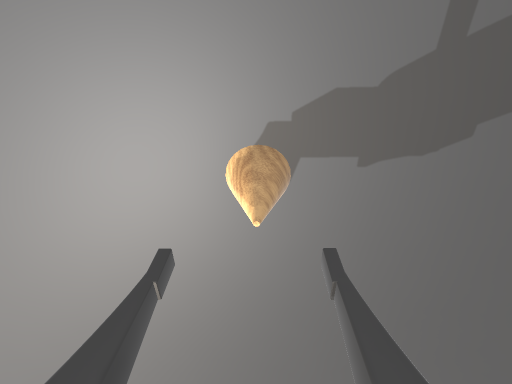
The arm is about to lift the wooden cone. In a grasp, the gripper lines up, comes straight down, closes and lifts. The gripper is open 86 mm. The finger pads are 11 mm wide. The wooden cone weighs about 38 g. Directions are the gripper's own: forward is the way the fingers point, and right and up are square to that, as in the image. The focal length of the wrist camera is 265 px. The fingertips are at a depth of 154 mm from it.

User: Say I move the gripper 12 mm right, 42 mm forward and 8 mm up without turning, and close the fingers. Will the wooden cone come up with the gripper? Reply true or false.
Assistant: true
